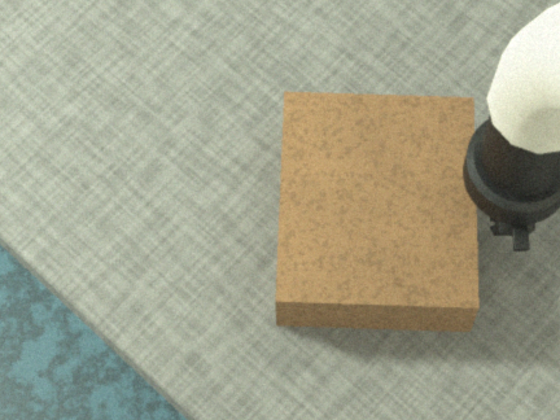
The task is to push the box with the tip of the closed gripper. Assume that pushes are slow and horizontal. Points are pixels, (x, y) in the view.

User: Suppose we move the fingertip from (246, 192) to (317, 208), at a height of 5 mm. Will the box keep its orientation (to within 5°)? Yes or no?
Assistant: Yes

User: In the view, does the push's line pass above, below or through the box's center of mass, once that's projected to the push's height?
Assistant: Through it

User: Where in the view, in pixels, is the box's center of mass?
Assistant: (376, 210)
